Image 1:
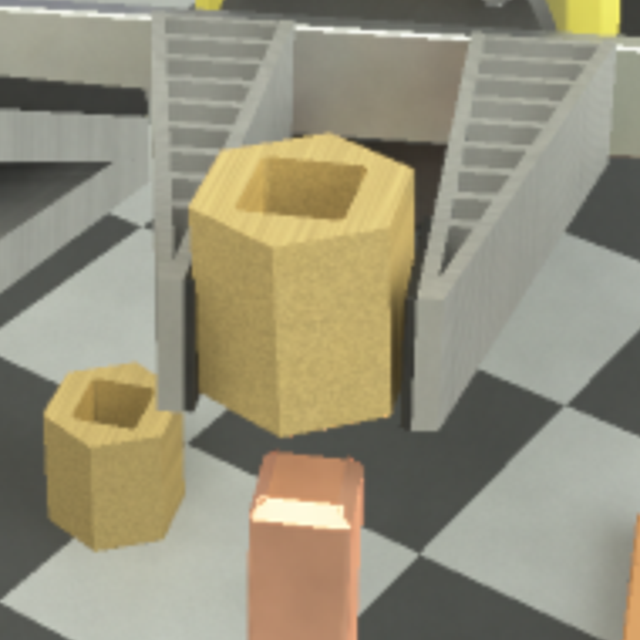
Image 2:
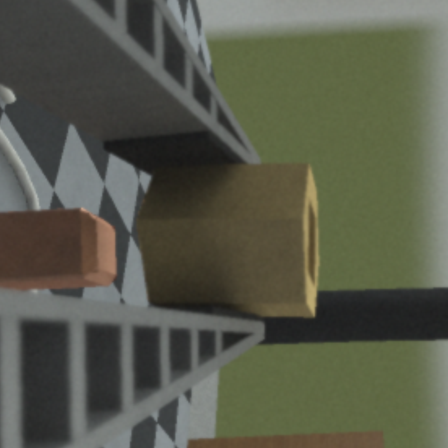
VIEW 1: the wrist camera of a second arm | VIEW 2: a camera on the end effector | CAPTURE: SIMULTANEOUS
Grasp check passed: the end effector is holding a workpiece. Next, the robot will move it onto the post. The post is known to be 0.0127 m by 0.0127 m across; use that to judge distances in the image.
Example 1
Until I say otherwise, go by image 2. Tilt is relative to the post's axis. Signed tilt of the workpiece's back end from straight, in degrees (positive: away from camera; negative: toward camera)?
-3°
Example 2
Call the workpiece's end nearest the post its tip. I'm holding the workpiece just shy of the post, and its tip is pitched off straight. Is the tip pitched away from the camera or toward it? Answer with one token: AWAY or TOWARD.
AWAY
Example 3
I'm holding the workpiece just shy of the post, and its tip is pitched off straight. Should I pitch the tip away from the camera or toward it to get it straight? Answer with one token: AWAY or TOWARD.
TOWARD
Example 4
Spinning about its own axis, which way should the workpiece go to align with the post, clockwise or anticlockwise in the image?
It should go anticlockwise.
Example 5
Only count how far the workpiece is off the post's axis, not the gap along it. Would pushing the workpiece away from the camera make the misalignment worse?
No
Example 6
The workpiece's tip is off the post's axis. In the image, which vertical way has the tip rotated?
Up
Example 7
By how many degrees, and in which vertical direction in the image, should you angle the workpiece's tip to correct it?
2° down
